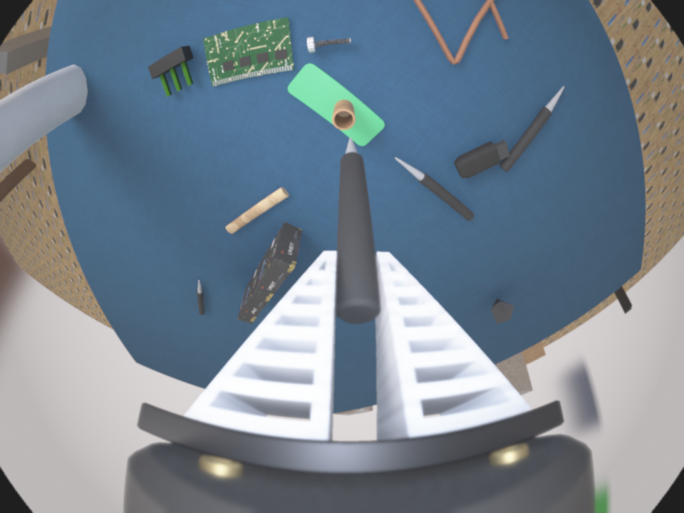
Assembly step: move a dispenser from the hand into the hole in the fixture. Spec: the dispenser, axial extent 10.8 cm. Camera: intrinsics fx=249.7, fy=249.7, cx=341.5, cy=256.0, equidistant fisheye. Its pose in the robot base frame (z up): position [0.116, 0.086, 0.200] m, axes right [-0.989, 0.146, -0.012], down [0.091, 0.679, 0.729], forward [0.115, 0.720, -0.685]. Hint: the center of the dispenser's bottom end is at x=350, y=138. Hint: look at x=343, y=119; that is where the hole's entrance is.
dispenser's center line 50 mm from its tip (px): x=352, y=181
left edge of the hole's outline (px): x=334, y=119
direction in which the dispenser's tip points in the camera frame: [0.01, -0.73, 0.68]
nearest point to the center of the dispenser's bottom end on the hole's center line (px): x=343, y=132
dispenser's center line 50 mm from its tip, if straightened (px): x=352, y=181
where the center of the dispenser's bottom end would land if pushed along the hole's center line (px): x=350, y=125
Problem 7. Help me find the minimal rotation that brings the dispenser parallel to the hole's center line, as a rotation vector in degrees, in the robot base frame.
[0, 0, 0]
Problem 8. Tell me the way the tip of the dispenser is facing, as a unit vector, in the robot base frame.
[0.00, 0.00, -1.00]
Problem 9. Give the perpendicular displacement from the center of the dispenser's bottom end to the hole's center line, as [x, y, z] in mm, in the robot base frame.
[3.5, -4.6, 0.0]
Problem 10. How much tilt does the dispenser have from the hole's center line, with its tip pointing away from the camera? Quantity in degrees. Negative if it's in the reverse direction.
0
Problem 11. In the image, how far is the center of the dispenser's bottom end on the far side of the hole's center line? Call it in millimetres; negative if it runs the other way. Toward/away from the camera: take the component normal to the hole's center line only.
4.1
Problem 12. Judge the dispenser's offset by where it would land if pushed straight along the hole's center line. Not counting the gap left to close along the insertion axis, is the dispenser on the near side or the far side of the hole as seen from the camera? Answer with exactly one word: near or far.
far
